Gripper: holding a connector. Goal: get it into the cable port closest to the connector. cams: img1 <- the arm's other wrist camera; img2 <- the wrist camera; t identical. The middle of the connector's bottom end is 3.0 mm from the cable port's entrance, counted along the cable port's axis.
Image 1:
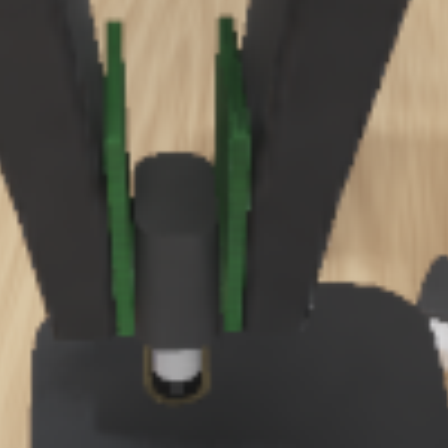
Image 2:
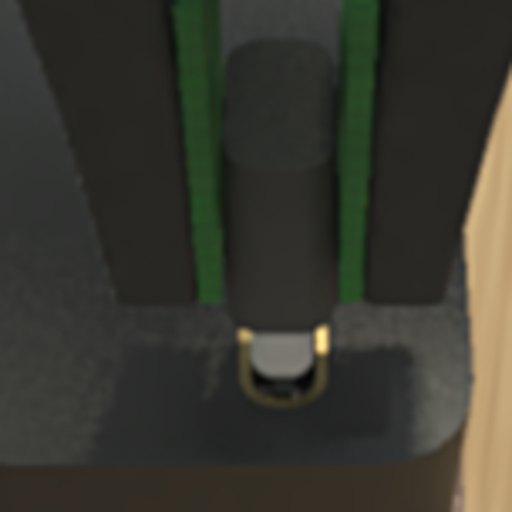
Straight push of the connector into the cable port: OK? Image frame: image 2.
Yes. It's lined up and straight, so push it straight in.
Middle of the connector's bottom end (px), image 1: [176, 346]
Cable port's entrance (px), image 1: [175, 361]
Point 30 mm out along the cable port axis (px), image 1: [173, 194]
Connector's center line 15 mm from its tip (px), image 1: [175, 266]
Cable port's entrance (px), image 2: [283, 348]
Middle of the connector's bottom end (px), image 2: [282, 328]
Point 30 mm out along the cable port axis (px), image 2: [280, 103]
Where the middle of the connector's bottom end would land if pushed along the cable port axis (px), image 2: [282, 349]
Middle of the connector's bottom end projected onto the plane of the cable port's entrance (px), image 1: [176, 361]
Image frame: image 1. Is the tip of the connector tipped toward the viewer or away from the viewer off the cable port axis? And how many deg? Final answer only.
0°
